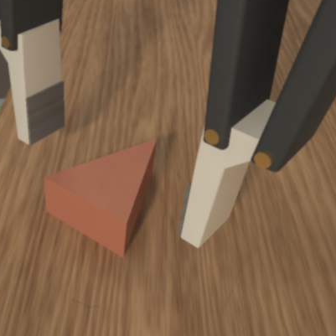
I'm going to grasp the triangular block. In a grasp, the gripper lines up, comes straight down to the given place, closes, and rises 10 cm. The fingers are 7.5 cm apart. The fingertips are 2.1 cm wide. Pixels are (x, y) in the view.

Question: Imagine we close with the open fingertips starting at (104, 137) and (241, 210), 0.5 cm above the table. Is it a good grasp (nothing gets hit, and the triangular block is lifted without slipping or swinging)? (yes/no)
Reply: yes
